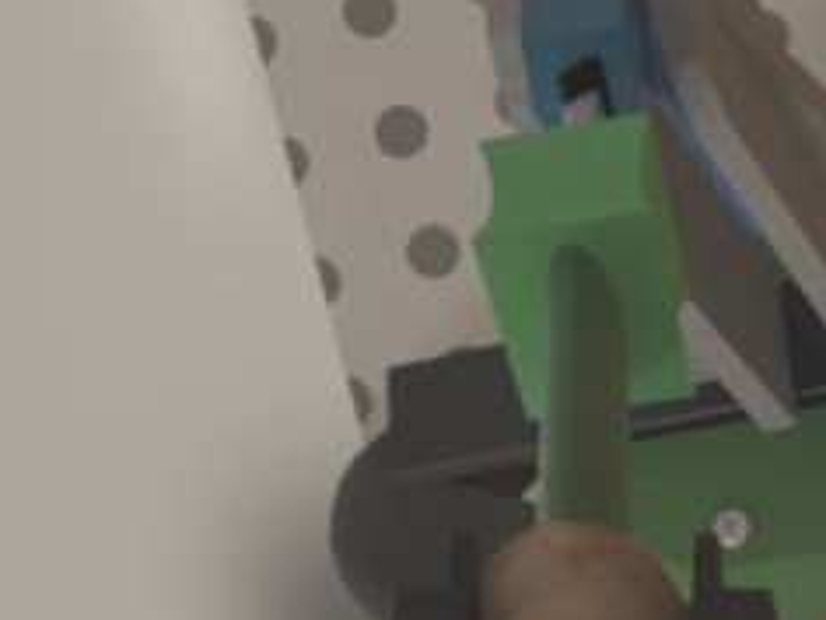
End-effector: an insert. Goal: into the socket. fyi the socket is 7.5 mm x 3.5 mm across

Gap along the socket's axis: 4 mm
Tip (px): (588, 127)
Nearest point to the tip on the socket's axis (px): (587, 127)
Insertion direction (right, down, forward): [0.00, -0.65, 0.76]
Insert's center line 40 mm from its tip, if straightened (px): (586, 519)
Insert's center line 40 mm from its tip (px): (585, 516)
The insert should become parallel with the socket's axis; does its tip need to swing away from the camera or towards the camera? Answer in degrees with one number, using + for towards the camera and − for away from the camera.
0
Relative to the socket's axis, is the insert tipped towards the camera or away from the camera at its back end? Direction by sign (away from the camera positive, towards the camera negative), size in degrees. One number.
0
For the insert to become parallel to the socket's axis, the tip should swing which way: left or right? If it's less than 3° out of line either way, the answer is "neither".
neither
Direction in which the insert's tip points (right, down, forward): [0.00, -0.64, 0.77]
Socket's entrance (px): (587, 98)
